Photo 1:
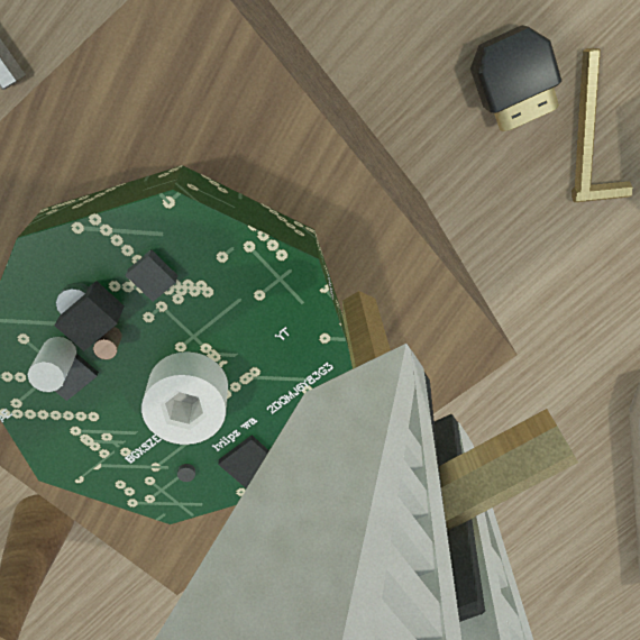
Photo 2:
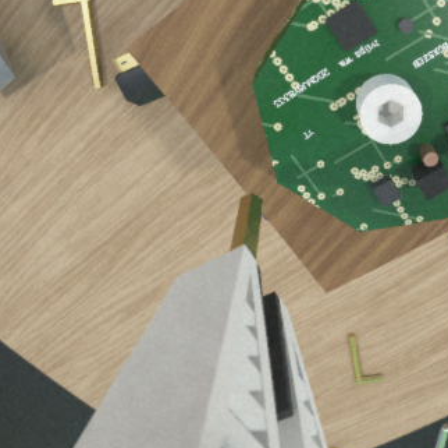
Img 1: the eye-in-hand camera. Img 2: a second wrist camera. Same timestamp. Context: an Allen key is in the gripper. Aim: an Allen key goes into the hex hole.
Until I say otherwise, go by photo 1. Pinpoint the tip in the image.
(358, 307)
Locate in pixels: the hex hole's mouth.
(183, 410)
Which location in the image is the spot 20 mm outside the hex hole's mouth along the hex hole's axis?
(169, 483)
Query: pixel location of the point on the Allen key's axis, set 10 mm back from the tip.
(366, 336)
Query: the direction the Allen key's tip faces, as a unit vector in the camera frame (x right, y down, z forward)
[-0.11, -0.45, 0.89]
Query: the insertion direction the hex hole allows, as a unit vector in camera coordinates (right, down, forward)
[-0.11, -0.45, 0.89]
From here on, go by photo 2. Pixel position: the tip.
(251, 203)
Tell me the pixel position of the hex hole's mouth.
(391, 114)
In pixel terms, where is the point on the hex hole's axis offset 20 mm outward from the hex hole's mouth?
(408, 153)
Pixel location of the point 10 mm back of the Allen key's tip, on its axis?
(247, 227)
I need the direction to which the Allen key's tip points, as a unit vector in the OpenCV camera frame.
[0.14, -0.55, 0.82]
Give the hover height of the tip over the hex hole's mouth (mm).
7
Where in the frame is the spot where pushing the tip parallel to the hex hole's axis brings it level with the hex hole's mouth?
(254, 189)
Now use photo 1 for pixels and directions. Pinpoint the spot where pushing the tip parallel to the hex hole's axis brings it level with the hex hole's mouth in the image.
(354, 289)
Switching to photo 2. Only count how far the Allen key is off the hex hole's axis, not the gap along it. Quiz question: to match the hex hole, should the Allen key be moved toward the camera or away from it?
Toward it
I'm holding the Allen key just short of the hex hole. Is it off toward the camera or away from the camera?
It's off away from the camera.
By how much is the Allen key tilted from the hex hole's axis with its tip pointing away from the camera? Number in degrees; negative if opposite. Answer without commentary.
0
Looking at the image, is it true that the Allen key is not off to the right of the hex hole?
Yes
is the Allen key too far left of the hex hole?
yes
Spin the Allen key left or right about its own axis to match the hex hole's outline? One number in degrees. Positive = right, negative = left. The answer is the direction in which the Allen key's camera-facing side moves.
-7
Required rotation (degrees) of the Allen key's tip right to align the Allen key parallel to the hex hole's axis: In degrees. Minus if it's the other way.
0
